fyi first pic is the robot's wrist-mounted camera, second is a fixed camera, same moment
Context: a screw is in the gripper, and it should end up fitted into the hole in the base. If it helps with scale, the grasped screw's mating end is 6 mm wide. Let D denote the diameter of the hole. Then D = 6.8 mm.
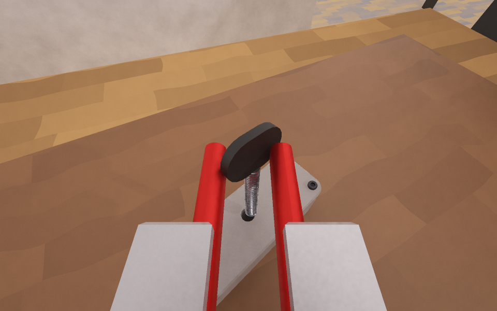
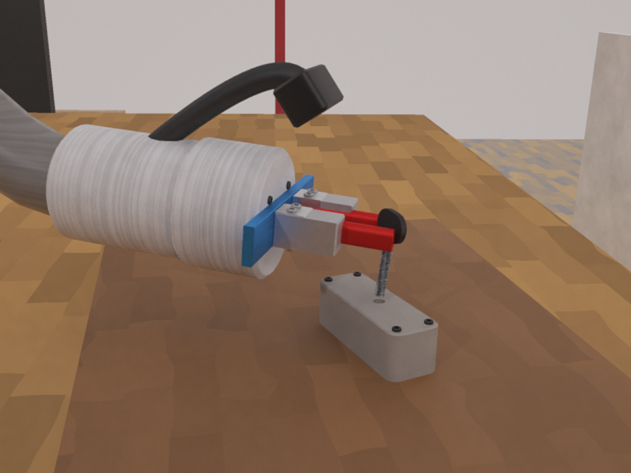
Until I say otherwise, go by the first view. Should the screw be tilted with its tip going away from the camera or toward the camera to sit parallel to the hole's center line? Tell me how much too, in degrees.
away, 7 degrees

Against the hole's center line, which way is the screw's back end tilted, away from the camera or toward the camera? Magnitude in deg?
away, 7 degrees

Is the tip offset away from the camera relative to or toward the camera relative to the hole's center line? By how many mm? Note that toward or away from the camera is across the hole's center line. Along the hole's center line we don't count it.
away, 0.3 mm

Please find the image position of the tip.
(250, 211)

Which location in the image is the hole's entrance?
(247, 214)

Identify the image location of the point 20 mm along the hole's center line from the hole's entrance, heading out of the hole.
(247, 198)

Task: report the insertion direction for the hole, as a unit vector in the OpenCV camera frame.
[0.00, 0.56, 0.83]

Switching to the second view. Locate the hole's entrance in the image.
(378, 300)

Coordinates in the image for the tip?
(379, 295)

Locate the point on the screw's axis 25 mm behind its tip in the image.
(386, 254)

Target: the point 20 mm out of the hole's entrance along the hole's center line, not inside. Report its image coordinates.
(380, 268)

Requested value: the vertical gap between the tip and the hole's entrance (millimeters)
4.2 mm

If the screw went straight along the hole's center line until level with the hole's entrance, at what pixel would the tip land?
(378, 302)

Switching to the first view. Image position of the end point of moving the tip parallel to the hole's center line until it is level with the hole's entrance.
(250, 213)
